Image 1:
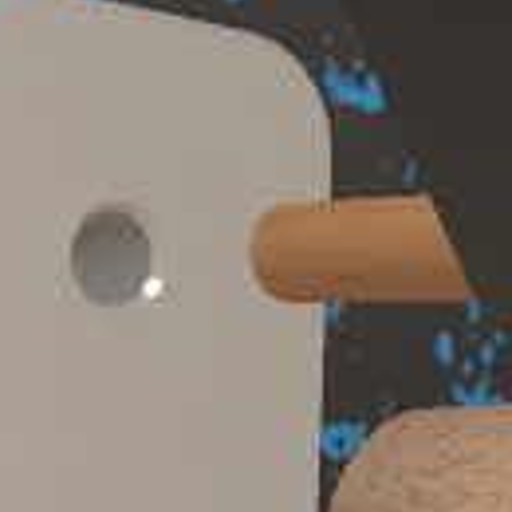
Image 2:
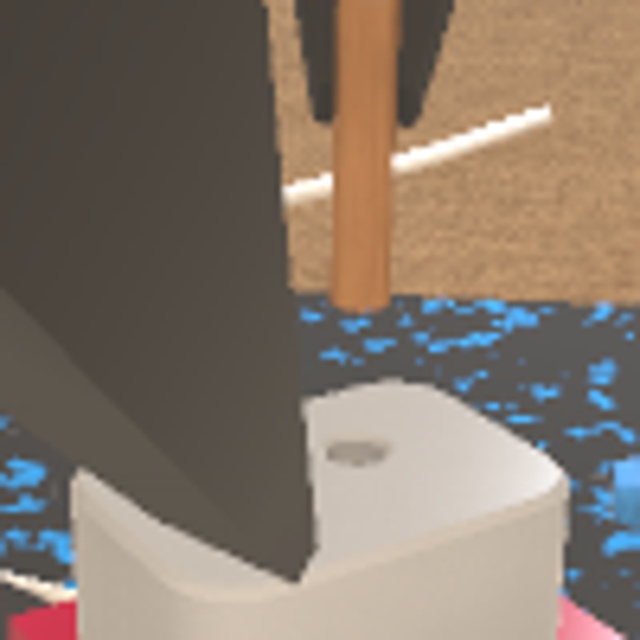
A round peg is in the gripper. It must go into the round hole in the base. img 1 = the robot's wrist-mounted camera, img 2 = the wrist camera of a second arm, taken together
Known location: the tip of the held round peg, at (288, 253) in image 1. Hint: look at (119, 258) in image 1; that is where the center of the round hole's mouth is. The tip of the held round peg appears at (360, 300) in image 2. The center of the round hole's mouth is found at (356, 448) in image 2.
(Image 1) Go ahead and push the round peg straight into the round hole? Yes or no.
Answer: Yes. It's lined up and straight, so guide it straight in.
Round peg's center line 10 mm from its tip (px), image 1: (387, 249)
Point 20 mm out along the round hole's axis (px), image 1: (292, 252)
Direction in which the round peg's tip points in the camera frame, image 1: [-0.76, -0.04, 0.65]
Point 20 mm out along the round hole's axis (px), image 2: (359, 294)
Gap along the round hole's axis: 19.4 mm
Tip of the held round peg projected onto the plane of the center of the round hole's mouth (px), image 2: (356, 449)
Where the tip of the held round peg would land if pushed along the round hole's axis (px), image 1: (121, 258)

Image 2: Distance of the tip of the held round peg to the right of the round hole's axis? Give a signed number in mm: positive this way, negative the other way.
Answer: +0.1

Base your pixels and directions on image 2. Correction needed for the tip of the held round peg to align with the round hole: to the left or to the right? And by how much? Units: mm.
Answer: 0.1 mm left
